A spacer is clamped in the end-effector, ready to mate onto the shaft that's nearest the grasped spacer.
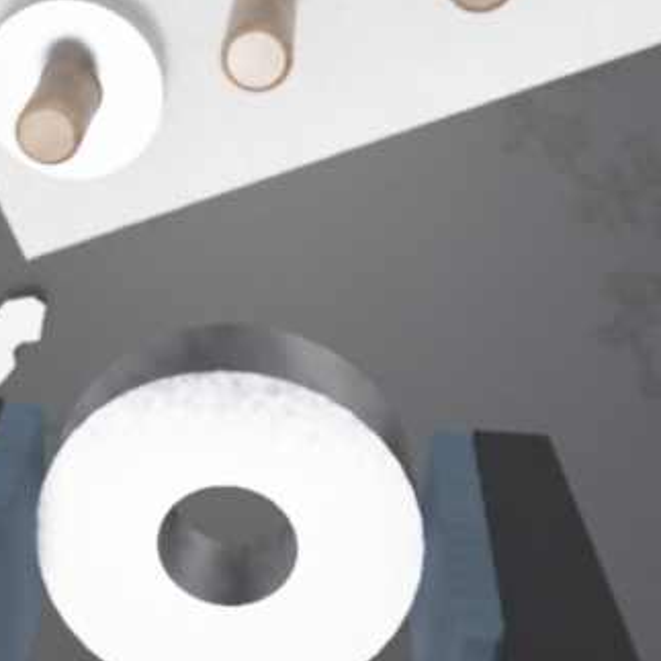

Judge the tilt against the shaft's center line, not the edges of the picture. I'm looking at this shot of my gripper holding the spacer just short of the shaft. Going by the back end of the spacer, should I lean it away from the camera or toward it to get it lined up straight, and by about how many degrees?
Away from the camera, 4°

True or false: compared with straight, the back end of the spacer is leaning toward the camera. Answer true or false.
true

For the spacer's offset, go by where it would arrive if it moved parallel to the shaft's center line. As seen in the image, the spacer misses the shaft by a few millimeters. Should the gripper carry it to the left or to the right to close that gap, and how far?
To the left, 2.6 mm

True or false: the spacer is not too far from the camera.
False

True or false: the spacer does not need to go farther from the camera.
True

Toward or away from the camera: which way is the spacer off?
Away from the camera
